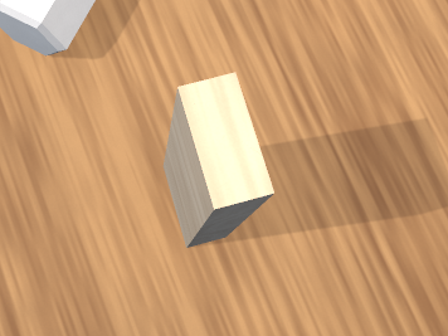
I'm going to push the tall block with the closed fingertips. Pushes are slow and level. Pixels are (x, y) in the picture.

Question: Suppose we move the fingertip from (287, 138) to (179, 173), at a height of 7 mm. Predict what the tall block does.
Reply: It slides, and turns counterclockwise by about 25° (seen from above).
